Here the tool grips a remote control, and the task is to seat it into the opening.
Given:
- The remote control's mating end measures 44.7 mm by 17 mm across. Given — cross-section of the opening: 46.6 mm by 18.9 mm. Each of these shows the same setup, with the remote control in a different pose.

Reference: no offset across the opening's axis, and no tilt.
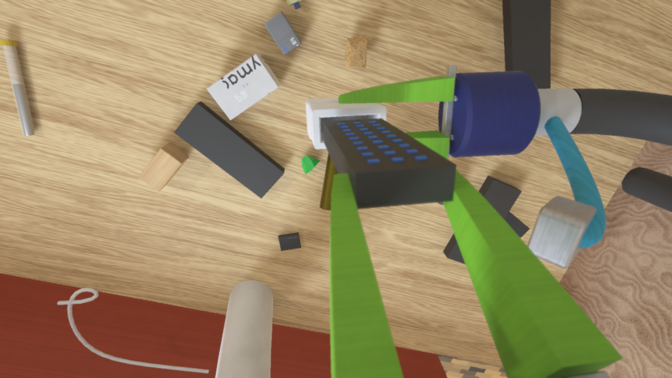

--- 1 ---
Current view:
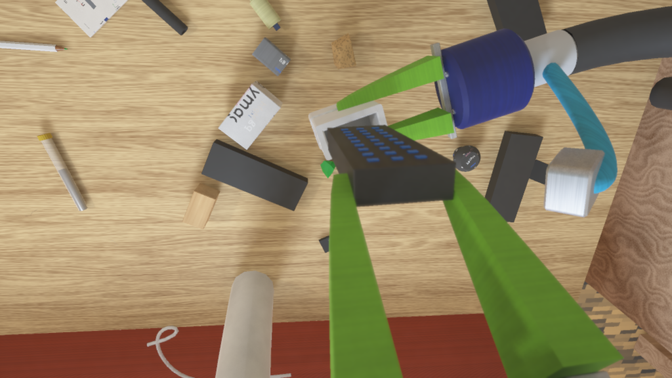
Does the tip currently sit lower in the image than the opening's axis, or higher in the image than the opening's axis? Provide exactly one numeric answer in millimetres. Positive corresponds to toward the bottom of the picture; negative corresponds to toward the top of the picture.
-1.6
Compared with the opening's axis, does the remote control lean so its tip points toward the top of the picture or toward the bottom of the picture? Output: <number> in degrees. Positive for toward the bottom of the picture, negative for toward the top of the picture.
3
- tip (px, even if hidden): [356, 137]
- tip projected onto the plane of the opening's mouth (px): [350, 130]

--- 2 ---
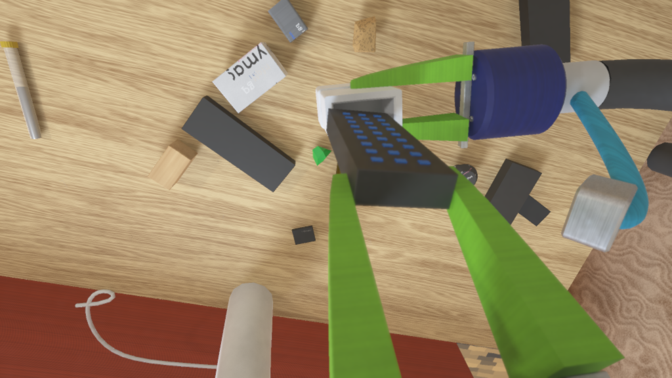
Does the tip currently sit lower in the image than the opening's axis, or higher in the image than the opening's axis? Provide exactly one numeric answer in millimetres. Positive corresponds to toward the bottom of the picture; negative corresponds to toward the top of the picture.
5.7
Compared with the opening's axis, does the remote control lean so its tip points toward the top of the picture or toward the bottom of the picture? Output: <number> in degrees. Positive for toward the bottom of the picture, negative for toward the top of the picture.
-3
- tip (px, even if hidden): [356, 121]
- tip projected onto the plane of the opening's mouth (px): [356, 121]

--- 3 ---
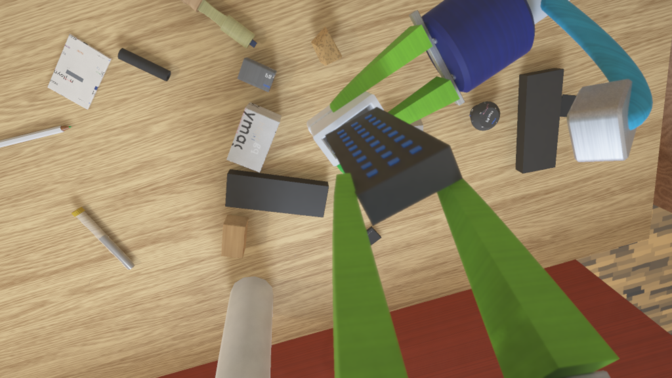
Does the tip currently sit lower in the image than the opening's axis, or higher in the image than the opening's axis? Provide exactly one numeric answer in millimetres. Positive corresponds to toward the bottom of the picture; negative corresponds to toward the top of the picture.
-2.9
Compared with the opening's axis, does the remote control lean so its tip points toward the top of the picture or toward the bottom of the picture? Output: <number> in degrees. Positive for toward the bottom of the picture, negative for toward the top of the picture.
0
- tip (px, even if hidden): [355, 130]
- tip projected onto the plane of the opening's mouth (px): [352, 127]

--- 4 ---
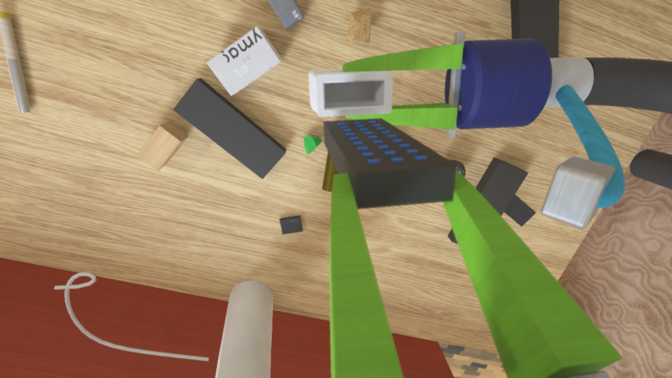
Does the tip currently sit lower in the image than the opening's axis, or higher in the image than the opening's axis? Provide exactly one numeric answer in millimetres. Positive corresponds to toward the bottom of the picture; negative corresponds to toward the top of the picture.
25.8
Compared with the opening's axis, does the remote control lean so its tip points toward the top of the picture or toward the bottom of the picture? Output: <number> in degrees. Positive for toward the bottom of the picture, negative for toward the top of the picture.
0
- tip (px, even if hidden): [352, 130]
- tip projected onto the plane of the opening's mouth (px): [350, 128]

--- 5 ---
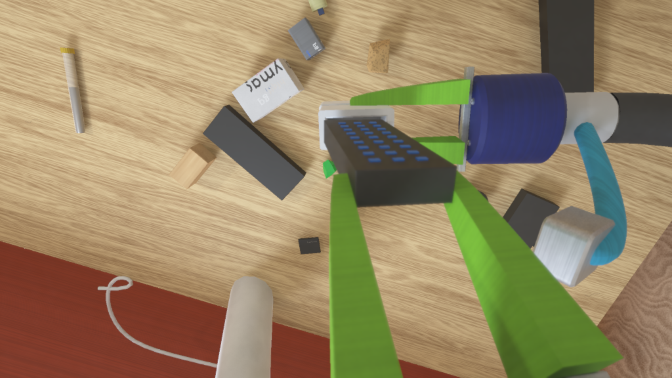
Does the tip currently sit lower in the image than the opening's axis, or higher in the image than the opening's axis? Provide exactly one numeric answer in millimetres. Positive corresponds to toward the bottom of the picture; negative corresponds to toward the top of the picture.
-0.1
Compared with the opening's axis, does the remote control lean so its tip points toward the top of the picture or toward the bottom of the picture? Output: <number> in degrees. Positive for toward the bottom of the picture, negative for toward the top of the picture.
-2
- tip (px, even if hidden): [352, 130]
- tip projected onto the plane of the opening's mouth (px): [352, 129]
